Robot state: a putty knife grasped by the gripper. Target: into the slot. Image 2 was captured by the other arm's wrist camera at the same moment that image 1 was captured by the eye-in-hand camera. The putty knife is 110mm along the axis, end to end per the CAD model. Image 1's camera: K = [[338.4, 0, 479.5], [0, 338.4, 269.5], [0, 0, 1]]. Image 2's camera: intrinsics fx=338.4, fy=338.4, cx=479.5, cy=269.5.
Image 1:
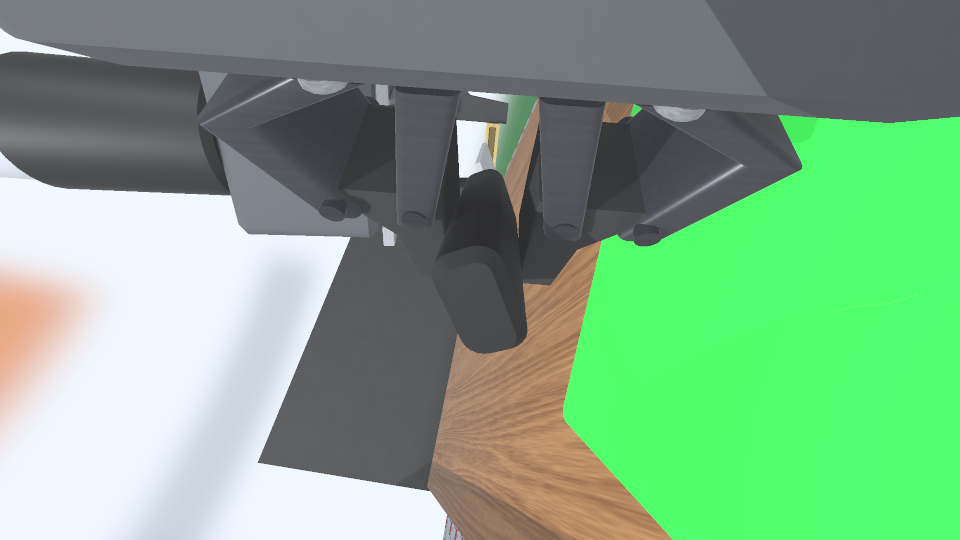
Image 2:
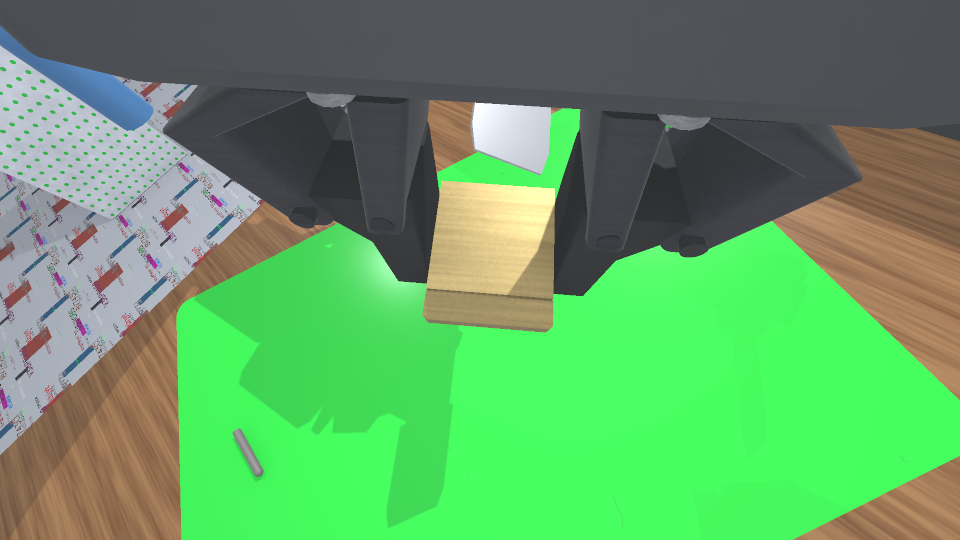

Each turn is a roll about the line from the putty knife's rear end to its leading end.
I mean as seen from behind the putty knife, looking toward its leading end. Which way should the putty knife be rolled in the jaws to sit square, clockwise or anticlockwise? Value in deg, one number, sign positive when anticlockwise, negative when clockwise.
-23.4
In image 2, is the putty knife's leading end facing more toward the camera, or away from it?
Toward
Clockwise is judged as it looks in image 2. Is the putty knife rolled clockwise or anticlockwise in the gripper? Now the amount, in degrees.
23.4° clockwise
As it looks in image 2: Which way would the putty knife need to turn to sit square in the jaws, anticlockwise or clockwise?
Anticlockwise
